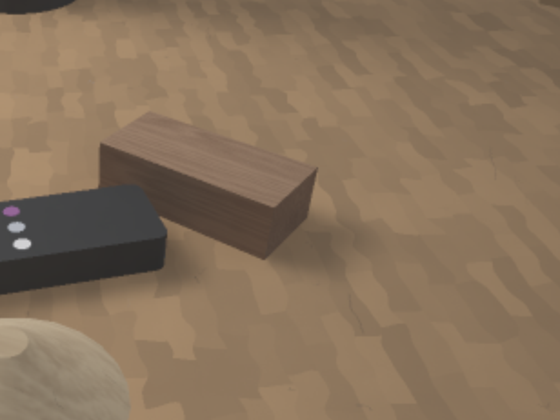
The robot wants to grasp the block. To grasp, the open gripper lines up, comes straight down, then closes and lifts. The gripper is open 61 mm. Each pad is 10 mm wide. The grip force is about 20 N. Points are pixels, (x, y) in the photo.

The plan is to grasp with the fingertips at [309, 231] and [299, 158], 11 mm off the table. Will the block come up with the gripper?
No.
